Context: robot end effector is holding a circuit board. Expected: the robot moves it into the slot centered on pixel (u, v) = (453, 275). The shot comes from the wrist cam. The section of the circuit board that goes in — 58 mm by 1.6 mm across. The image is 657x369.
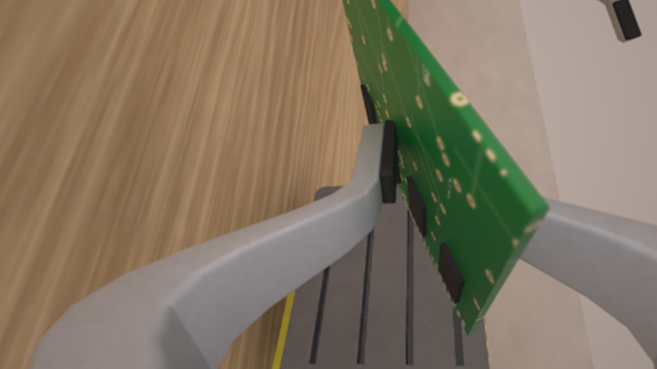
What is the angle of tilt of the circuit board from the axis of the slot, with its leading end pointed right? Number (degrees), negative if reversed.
-4
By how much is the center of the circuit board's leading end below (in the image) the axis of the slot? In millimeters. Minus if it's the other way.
2
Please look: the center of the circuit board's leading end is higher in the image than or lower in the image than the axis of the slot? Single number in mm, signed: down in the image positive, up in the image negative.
2
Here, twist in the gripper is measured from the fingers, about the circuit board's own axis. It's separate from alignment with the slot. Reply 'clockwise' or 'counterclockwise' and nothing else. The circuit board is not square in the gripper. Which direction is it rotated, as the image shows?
counterclockwise
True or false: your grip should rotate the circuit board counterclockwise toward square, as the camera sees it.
False
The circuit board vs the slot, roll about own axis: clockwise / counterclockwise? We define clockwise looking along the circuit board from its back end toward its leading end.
Counterclockwise
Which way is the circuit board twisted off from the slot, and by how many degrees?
Counterclockwise, 24°
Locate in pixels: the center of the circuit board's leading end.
(412, 212)
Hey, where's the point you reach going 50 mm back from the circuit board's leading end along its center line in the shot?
(397, 59)
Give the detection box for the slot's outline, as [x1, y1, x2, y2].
[446, 207, 463, 364]
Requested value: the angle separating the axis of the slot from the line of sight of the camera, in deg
15 deg
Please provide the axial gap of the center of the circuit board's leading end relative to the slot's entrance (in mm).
65 mm
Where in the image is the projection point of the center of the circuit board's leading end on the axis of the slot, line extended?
(450, 201)
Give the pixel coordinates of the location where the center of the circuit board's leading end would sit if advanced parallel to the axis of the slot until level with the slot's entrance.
(429, 283)
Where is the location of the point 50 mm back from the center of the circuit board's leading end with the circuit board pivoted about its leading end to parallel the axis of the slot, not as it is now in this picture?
(375, 60)
